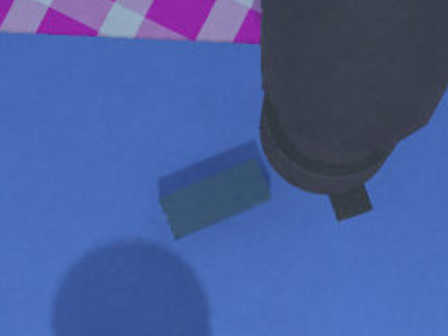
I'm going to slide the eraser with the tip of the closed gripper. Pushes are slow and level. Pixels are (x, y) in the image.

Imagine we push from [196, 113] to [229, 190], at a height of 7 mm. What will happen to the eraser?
It slides, and turns clockwise by about 25° (seen from above).
